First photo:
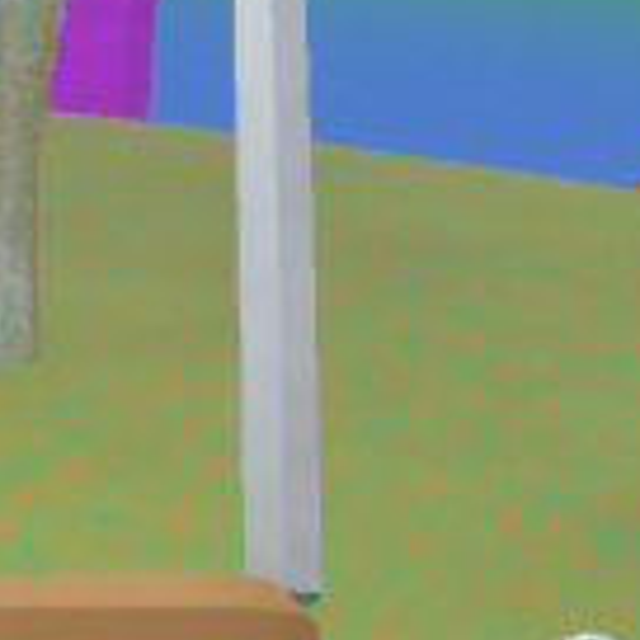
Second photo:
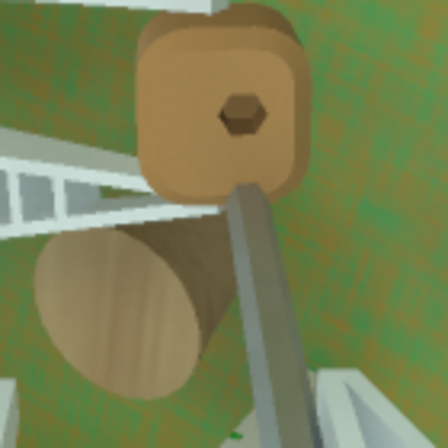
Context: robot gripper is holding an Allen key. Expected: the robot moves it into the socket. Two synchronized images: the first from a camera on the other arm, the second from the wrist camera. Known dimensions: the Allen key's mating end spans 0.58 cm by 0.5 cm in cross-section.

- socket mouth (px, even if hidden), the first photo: (102,604)
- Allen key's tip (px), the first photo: (281,603)
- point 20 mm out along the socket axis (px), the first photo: (102,313)
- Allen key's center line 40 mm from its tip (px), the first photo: (269,49)
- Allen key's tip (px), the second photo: (247,200)
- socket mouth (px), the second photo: (243,114)
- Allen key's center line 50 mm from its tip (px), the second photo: (282,388)
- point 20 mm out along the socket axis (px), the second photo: (254,168)
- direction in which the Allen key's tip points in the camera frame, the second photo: [-0.01, -0.49, 0.87]
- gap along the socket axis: 0.1 mm
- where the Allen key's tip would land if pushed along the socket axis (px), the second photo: (246,199)
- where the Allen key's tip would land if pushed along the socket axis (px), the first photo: (281,605)
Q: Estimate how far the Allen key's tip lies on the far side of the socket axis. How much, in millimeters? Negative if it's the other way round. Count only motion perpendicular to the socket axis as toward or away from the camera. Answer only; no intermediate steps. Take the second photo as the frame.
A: 11.7
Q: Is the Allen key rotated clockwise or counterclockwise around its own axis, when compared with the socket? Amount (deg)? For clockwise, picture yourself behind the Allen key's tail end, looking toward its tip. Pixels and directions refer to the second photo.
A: 0°
